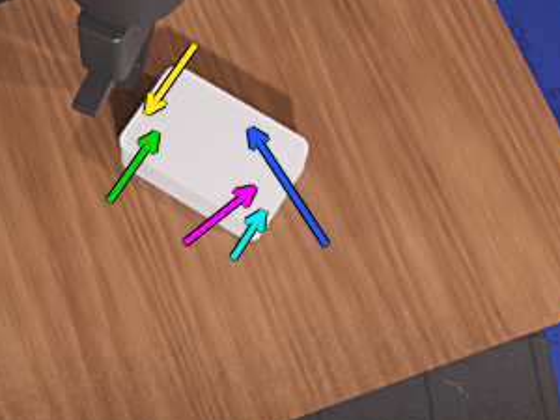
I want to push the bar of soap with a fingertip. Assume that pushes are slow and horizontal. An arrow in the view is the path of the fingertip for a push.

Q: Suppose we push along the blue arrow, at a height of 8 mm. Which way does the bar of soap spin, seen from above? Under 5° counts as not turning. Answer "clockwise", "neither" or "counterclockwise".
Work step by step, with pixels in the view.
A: The push goes from (325, 243) to (251, 130).
In the view, it goes mostly up.
The center of mass is at (213, 152). Projected to the push's height, it's at (212, 156).
The push's line passes right of the center of mass.
Pushing up, right of the center of mass, turns it counterclockwise.
Answer: counterclockwise
